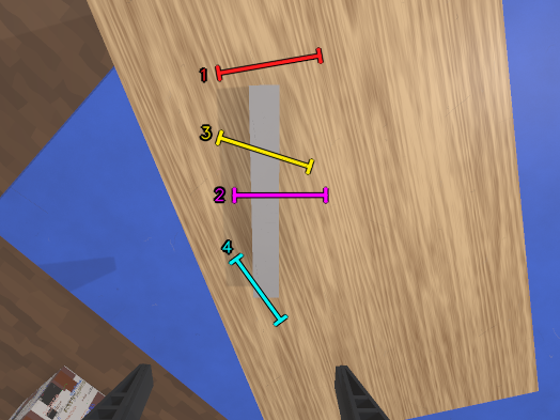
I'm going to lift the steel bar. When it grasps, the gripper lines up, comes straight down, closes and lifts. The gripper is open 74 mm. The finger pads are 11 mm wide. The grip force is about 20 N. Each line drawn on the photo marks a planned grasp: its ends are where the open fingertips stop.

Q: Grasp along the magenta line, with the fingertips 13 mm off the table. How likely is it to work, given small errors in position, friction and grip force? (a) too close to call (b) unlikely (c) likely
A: c
